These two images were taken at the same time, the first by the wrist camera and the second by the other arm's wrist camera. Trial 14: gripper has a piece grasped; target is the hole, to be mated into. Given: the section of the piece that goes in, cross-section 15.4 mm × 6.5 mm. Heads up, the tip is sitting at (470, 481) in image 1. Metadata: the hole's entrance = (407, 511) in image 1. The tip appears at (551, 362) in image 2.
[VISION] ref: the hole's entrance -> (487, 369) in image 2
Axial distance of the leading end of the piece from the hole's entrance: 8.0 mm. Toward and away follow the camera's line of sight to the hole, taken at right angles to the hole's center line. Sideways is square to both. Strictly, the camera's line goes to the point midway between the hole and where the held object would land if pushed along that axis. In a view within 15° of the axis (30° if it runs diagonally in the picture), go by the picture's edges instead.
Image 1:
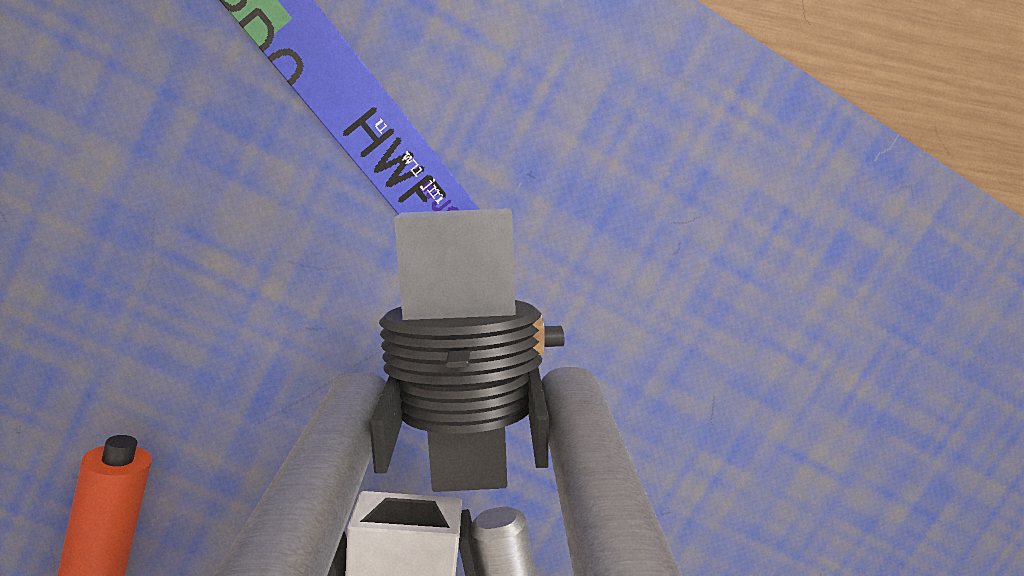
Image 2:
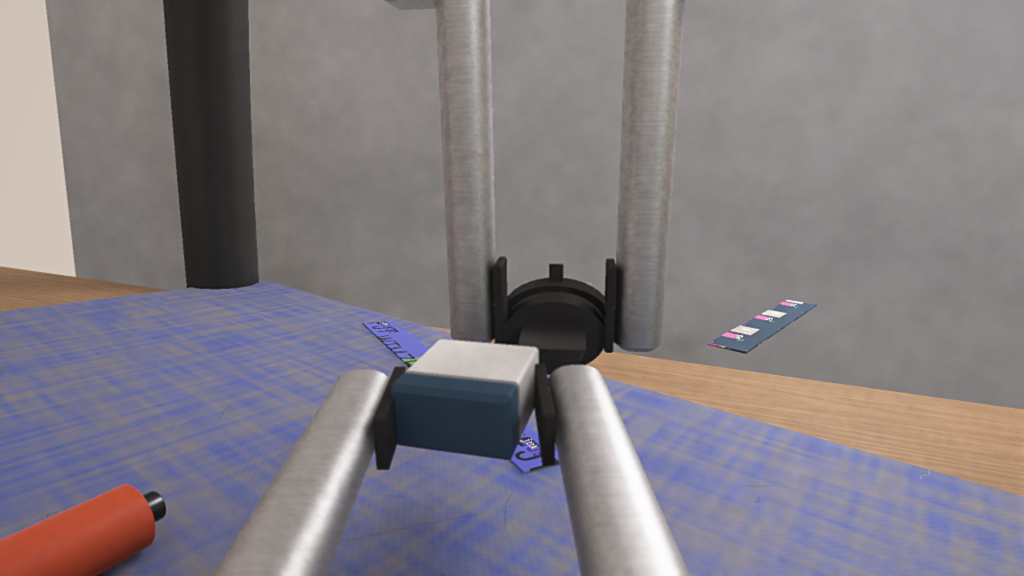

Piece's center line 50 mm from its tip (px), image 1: (456, 245)
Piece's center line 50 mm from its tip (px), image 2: (557, 299)
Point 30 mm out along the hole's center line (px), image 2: (520, 324)
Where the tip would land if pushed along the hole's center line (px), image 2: (544, 377)
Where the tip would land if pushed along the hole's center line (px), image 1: (466, 514)

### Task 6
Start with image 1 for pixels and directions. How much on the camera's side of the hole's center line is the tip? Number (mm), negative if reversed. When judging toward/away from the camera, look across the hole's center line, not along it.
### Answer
-0.1

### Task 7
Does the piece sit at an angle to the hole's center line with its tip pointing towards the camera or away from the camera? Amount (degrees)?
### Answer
Towards, 0.8°

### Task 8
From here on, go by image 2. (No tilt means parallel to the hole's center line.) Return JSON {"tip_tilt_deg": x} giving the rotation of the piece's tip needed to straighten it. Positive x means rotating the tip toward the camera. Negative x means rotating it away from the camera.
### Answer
{"tip_tilt_deg": -4.4}

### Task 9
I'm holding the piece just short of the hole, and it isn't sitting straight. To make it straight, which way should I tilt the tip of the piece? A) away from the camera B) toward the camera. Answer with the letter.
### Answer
A
